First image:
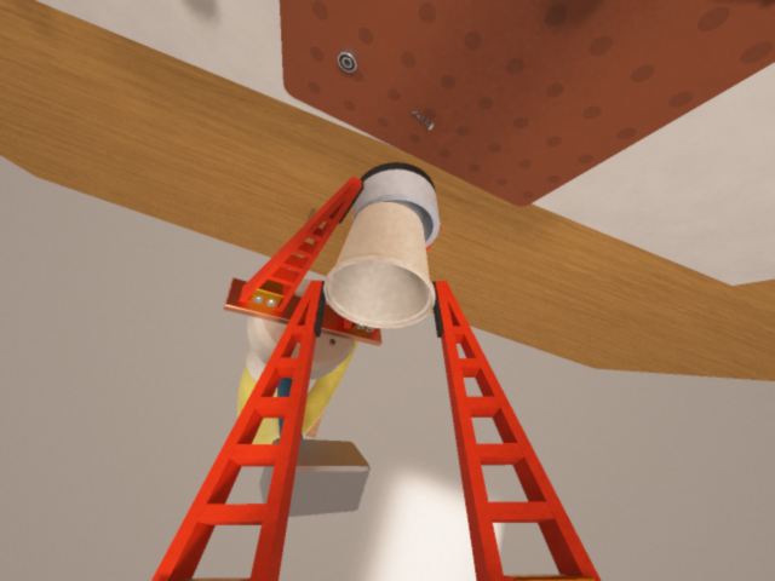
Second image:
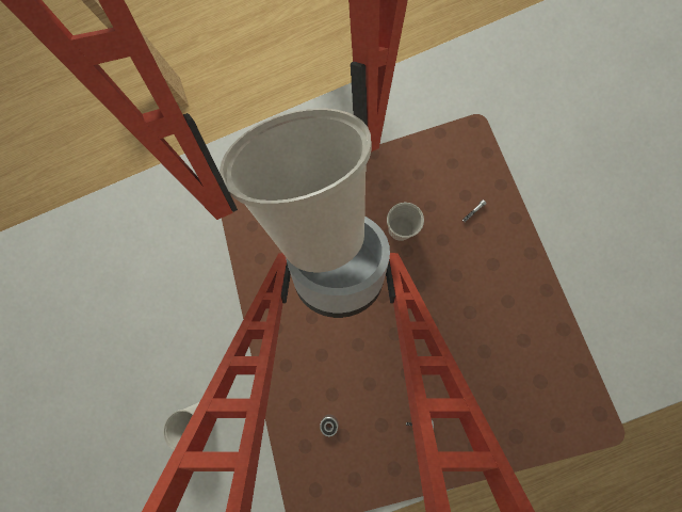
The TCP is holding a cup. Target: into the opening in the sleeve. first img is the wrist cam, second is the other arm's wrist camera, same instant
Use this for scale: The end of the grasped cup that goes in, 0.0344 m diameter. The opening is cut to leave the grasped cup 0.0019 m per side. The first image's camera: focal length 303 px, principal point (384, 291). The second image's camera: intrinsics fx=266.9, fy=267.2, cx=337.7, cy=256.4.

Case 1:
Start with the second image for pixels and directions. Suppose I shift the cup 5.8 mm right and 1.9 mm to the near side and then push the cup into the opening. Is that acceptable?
Not yet. Tilt the cup's tail end 8° right and 2° to the near side, pivoting on its leading end. Then make that move, and push it straight in.
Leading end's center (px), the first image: (388, 231)
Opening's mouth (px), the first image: (395, 229)
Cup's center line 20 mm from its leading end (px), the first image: (384, 261)
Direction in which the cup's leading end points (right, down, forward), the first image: [0.10, -0.78, 0.62]
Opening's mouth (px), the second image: (337, 248)
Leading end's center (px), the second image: (323, 237)
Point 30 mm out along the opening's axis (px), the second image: (335, 196)
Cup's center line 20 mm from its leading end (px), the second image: (311, 201)
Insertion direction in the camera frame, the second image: [0.02, 0.55, 0.83]
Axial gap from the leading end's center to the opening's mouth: 6.1 mm
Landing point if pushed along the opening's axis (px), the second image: (323, 245)
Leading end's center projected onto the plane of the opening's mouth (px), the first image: (387, 222)
